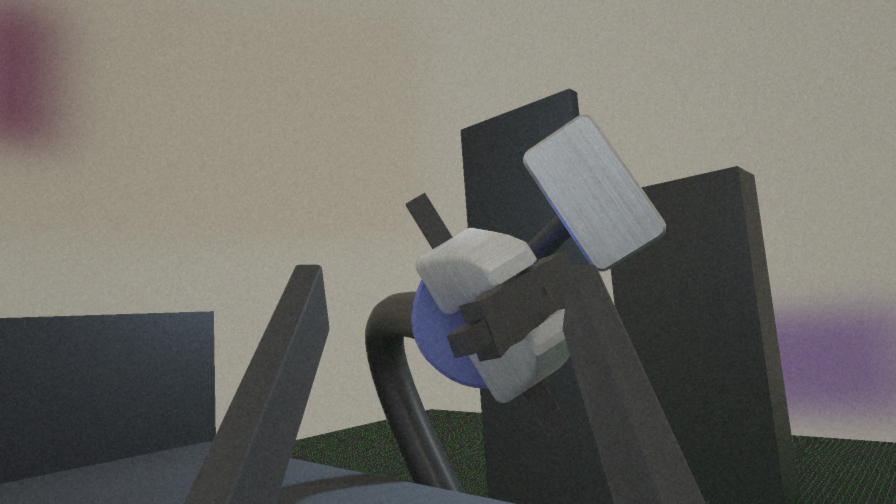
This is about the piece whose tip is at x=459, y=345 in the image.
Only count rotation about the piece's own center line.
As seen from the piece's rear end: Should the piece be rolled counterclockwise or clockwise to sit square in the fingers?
Clockwise
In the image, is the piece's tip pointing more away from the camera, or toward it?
Toward
